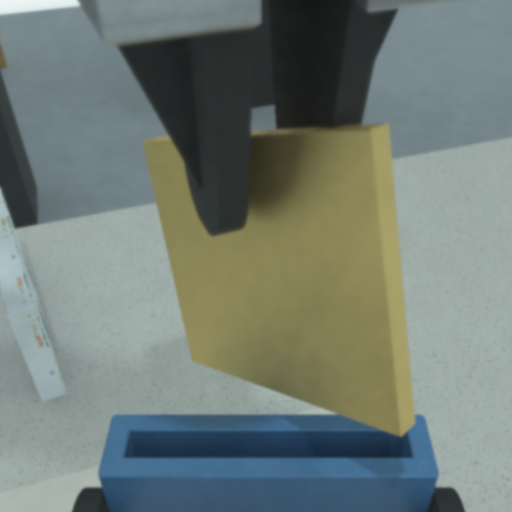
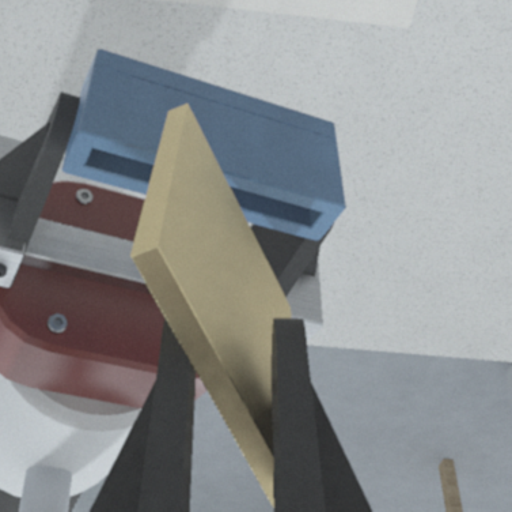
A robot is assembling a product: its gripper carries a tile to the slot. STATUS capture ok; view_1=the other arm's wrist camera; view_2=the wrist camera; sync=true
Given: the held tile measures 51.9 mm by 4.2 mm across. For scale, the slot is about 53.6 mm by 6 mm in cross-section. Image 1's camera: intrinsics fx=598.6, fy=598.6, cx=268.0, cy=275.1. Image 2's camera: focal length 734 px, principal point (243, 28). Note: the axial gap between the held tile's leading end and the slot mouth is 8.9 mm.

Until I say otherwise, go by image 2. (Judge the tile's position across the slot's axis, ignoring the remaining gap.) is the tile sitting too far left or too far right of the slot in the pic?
too far right

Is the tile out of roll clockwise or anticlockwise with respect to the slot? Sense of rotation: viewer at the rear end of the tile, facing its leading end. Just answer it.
clockwise

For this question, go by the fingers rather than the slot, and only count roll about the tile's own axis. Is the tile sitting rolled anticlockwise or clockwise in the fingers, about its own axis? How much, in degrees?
25° anticlockwise

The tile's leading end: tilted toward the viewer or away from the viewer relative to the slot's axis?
away

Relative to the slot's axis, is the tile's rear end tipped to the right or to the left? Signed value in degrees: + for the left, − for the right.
2

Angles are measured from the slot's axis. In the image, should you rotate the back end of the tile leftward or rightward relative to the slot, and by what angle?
Rightward, 2°

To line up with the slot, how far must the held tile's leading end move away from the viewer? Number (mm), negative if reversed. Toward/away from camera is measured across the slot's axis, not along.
4

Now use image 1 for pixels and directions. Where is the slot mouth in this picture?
(268, 443)

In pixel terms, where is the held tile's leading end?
(287, 388)

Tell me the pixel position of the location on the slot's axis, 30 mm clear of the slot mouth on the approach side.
(268, 327)

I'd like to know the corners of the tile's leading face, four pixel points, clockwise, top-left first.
(192, 361), (206, 353), (415, 424), (401, 437)

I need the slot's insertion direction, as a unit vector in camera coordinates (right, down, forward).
[0.00, 0.78, 0.62]

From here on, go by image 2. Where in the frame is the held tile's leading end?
(232, 213)

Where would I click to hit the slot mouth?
(207, 190)

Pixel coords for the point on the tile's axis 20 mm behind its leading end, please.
(229, 274)

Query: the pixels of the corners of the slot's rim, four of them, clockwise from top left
(92, 148), (323, 213), (311, 228), (84, 166)

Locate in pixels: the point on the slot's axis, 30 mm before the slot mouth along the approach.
(201, 319)

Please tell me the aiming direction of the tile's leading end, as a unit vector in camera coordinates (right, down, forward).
[0.01, -0.31, 0.95]

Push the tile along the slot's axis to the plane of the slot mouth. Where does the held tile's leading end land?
(232, 179)

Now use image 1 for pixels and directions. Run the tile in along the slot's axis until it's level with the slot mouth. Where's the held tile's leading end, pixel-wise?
(286, 418)
